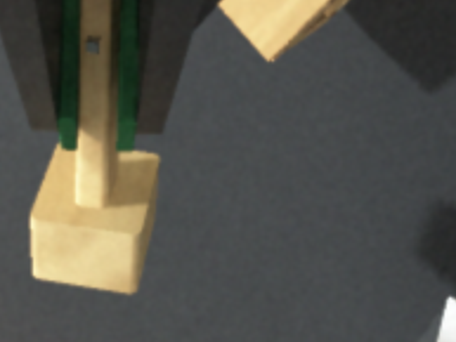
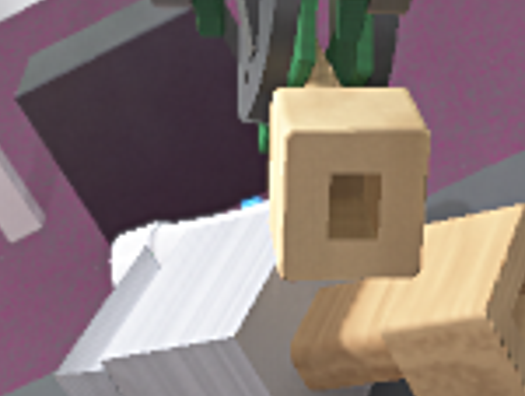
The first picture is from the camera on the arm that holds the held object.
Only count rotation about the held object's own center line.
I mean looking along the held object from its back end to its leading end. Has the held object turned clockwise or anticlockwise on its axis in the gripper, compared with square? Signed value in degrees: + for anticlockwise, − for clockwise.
-10
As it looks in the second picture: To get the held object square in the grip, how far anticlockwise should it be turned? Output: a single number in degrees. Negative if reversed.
-10
